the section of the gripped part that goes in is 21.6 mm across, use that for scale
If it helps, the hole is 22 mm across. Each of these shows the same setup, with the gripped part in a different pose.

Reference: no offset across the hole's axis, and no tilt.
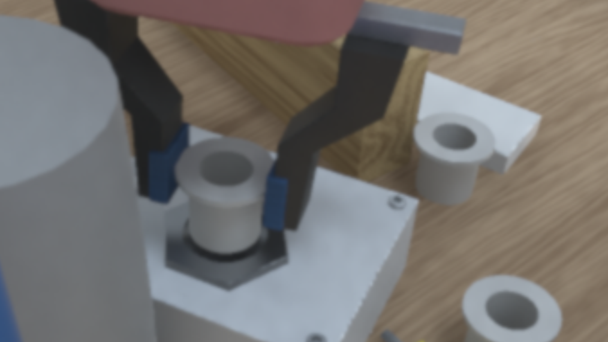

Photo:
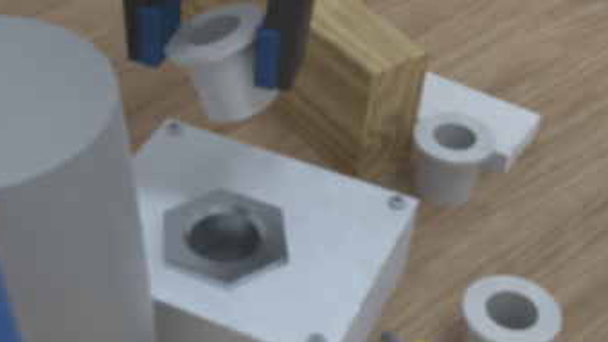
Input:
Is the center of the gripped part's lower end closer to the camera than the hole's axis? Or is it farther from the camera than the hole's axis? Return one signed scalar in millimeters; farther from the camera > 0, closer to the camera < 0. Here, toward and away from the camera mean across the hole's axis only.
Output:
+14.8
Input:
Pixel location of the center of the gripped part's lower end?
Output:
[242, 100]
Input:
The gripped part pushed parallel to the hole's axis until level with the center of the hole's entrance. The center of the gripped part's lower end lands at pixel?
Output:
[239, 200]
